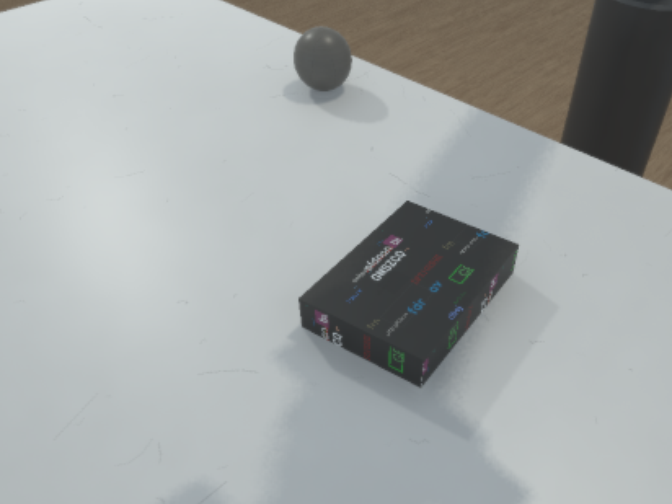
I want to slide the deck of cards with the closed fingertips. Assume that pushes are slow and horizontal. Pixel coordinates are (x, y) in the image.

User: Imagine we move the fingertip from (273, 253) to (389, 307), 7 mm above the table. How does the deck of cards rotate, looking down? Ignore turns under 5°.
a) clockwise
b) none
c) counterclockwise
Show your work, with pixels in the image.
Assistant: In the image, it goes mostly right.
The center of mass is at (413, 284).
The push's line passes below the center of mass.
Pushing right, below the center of mass, turns it counterclockwise.
Answer: c
